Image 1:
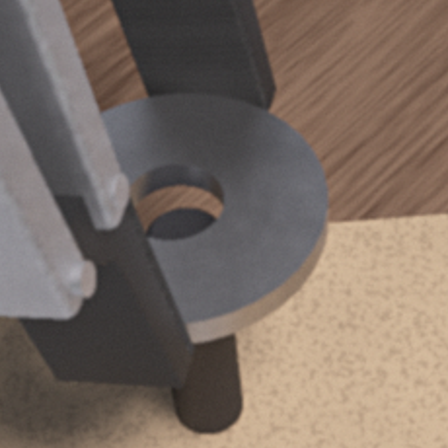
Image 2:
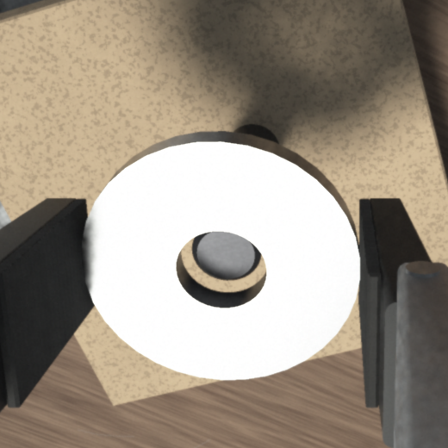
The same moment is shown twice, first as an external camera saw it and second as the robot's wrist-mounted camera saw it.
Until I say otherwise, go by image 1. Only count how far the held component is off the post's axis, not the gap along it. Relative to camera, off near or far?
Far
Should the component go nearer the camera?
Yes
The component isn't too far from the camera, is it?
Yes, it is.
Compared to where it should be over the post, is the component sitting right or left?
left
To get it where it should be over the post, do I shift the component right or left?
right
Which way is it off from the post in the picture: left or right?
Left
